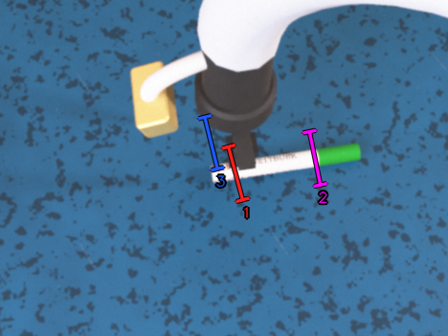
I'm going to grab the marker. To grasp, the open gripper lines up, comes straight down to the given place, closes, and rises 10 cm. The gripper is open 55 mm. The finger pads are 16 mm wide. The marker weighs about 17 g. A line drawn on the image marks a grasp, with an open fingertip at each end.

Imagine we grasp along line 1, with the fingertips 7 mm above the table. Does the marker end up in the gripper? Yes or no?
Yes
